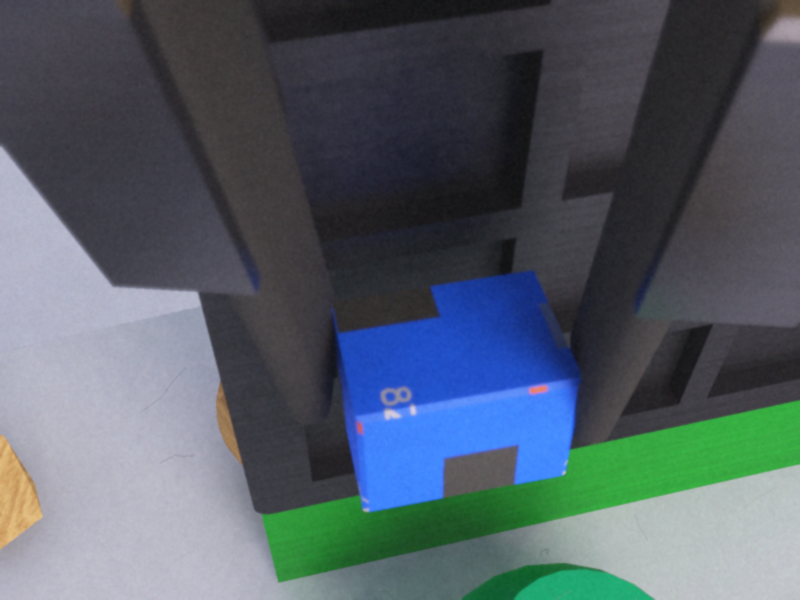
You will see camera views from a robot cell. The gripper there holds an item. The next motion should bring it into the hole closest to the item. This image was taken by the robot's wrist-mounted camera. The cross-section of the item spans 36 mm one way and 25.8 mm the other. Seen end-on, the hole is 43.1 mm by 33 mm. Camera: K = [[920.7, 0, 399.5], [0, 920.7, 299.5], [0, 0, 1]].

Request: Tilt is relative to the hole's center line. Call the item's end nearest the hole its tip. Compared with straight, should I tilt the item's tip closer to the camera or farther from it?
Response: Closer to the camera.
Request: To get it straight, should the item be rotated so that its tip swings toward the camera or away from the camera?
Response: Toward the camera
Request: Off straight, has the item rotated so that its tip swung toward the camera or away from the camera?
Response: Away from the camera
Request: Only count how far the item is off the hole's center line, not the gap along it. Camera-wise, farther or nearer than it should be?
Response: Nearer
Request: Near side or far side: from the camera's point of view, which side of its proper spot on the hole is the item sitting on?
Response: Near side
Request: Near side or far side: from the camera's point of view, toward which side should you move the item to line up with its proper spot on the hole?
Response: Far side
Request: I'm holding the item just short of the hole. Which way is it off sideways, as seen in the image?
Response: Right.
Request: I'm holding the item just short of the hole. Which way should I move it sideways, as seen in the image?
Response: Left.
